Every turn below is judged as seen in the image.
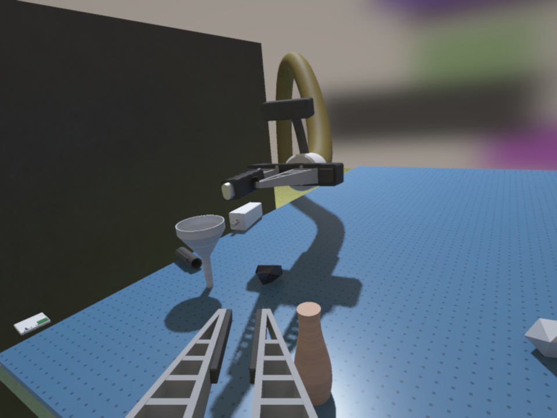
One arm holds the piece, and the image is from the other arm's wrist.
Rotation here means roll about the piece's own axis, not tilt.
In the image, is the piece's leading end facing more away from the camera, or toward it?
toward
